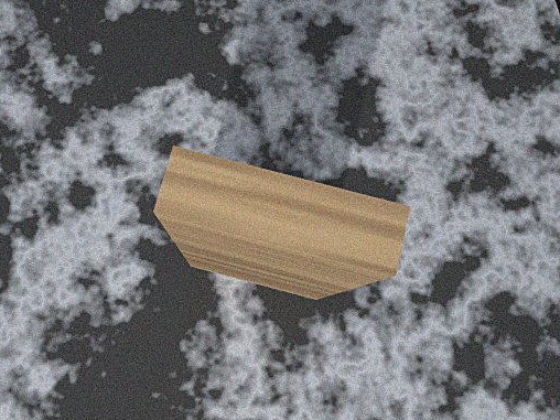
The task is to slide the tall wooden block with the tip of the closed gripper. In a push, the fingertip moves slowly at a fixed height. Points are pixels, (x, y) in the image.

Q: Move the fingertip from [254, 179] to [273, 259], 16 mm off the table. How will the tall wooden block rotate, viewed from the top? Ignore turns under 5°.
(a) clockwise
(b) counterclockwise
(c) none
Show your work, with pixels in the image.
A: In the image, it goes mostly down.
The center of mass is at [266, 245]. Projected to the push's height, it's at [259, 260].
The push's line passes right of the center of mass.
Pushing down, right of the center of mass, turns it clockwise.
Answer: a
